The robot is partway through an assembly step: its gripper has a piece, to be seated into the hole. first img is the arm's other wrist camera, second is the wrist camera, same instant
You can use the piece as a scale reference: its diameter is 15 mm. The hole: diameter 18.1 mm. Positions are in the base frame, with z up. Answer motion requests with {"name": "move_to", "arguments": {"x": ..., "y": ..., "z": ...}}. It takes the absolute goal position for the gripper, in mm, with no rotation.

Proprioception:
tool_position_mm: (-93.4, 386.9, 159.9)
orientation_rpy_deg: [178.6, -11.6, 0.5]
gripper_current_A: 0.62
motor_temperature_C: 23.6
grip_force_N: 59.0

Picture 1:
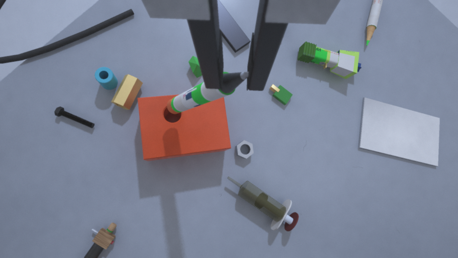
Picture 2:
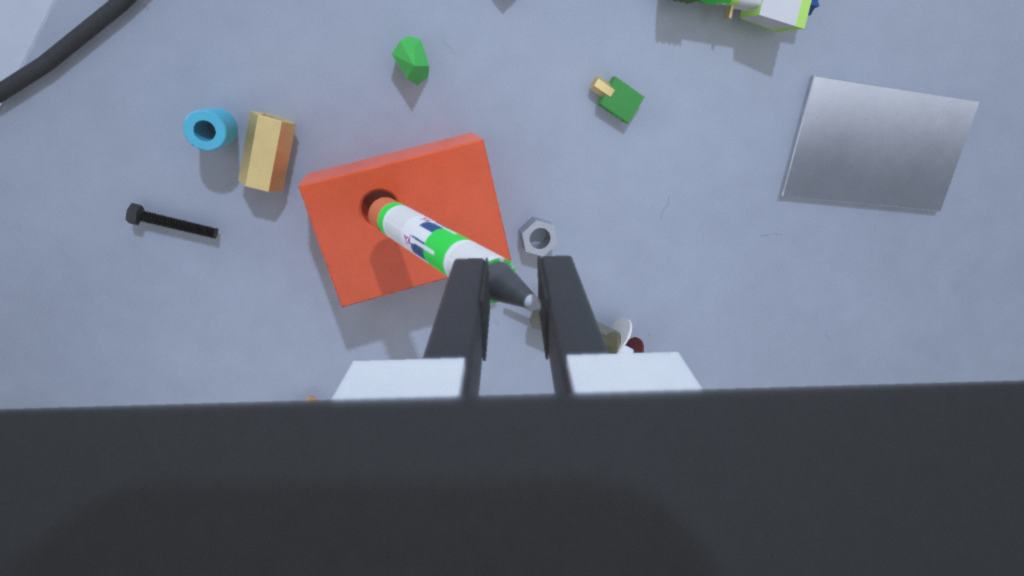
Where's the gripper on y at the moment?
386.9 mm
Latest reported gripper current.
0.62 A
